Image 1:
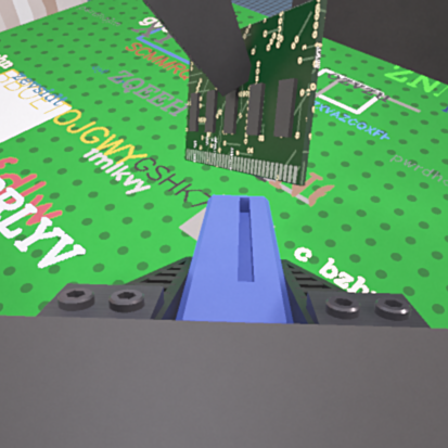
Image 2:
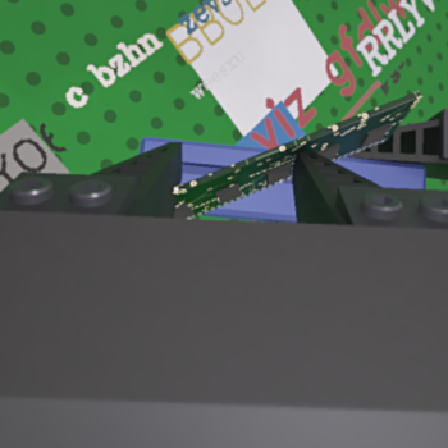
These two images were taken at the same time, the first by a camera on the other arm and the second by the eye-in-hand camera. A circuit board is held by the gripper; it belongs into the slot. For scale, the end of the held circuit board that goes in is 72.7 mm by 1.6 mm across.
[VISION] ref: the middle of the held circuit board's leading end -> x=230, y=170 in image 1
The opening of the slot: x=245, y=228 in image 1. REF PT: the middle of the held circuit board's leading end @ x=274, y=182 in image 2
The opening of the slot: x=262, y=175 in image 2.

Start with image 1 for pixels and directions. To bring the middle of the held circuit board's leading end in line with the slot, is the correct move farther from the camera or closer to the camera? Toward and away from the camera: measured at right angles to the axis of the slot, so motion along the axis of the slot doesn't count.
farther

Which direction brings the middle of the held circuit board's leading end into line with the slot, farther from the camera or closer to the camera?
farther

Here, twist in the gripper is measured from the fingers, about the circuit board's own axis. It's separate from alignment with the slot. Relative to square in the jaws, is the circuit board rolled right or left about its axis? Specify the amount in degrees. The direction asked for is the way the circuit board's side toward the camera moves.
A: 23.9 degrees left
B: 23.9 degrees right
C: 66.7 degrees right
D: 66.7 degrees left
B

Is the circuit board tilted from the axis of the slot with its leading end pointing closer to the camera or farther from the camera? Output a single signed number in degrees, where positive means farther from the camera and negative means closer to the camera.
-7.7

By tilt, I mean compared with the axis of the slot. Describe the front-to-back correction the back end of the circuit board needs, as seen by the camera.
Leaning toward the camera

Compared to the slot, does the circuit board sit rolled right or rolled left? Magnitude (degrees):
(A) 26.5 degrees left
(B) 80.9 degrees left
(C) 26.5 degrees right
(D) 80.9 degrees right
C
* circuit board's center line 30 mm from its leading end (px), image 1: x=238, y=57
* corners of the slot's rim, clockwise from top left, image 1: x=239, y=197, x=249, y=197, x=254, y=281, x=237, y=281
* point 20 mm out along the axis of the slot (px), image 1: x=247, y=163
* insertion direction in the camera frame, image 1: [-0.03, 0.92, 0.39]
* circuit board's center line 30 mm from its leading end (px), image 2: x=275, y=157
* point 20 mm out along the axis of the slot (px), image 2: x=271, y=164
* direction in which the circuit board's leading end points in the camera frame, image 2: [0.03, 0.26, 0.97]
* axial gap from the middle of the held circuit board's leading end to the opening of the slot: 18.2 mm
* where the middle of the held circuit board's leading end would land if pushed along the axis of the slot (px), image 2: x=266, y=190
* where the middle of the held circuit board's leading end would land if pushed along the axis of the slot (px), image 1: x=228, y=230

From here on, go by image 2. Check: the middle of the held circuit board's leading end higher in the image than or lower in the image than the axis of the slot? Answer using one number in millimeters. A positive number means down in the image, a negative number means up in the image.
5.0
